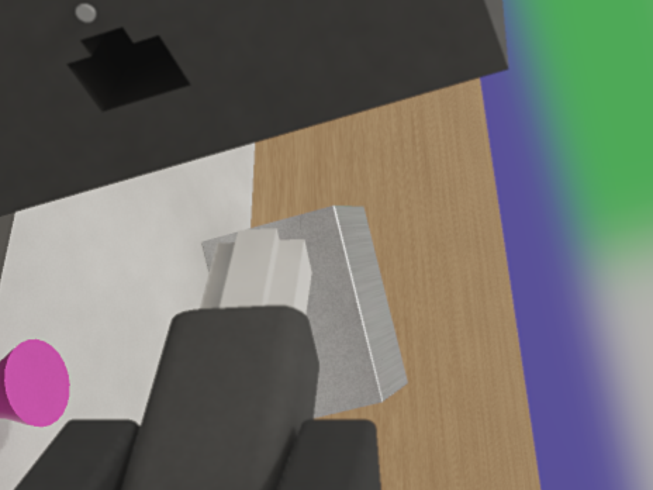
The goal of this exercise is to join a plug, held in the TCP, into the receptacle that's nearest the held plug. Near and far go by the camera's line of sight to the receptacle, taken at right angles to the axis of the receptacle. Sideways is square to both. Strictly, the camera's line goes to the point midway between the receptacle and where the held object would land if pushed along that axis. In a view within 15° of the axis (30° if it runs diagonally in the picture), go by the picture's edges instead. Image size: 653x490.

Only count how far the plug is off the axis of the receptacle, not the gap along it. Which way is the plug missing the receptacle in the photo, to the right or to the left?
It's missing it to the right.

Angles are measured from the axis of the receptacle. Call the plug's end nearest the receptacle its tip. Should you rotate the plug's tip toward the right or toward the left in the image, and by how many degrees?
Toward the right, 2°

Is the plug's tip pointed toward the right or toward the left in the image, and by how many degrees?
Toward the left, 2°

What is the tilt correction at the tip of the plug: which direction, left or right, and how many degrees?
Right, 2°

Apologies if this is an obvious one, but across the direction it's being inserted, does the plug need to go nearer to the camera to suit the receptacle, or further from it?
nearer

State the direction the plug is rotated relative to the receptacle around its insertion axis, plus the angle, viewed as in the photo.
clockwise, 17°
